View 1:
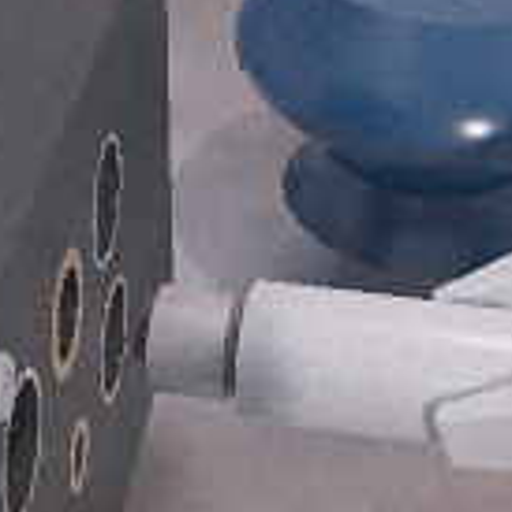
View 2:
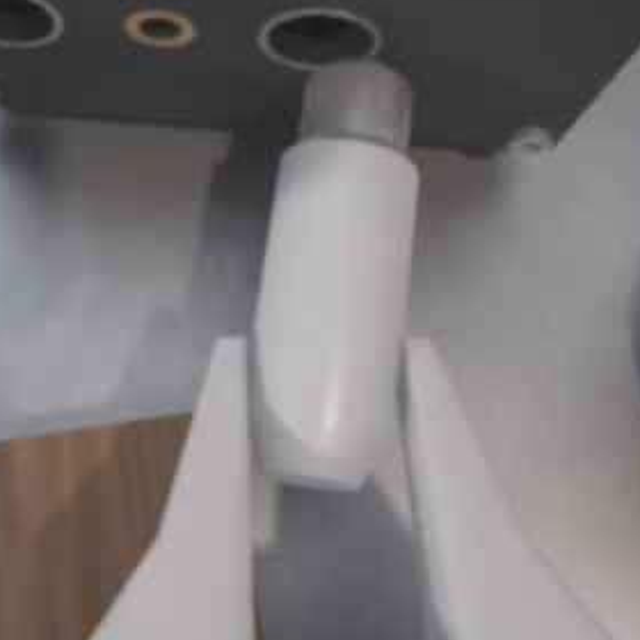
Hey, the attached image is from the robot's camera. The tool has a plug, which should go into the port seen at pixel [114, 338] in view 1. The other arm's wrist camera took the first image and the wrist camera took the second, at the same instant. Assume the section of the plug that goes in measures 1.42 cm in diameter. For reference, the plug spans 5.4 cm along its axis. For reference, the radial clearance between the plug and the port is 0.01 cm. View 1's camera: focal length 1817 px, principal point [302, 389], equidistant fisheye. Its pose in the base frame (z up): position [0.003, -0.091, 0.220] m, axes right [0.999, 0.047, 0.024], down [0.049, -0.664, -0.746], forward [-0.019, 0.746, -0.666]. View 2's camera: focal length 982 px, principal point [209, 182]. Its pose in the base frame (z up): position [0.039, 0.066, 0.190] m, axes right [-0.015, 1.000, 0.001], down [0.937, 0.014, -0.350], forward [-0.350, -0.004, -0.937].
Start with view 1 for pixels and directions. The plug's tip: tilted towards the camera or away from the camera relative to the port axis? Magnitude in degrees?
away, 5 degrees

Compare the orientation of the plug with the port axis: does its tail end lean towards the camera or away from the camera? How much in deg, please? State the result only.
towards, 5 degrees

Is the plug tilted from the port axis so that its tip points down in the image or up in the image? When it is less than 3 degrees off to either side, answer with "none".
none

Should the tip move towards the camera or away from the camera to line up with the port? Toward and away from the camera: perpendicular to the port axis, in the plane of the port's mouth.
towards

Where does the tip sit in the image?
[145, 335]

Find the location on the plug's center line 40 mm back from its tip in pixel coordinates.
[453, 375]

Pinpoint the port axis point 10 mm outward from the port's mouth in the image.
[193, 346]

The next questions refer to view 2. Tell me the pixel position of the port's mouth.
[320, 41]

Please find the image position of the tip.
[361, 76]

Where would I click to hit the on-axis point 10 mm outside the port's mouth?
[316, 109]

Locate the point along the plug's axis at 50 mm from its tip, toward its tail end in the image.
[312, 448]

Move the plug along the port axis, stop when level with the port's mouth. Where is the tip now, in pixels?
[361, 59]

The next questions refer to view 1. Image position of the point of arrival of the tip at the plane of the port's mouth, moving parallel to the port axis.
[125, 334]
